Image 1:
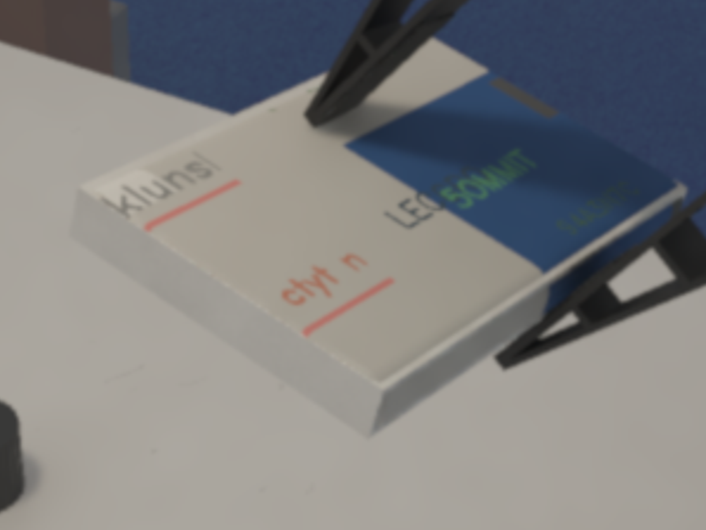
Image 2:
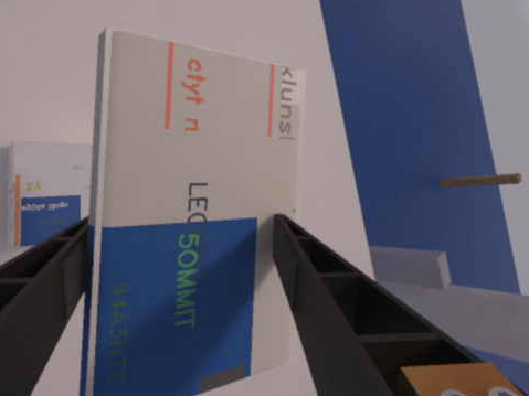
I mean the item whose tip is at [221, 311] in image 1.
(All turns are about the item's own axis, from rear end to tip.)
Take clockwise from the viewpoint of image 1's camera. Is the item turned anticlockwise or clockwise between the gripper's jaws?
Anticlockwise
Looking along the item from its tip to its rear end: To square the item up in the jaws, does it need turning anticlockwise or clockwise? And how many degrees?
Clockwise, 25°
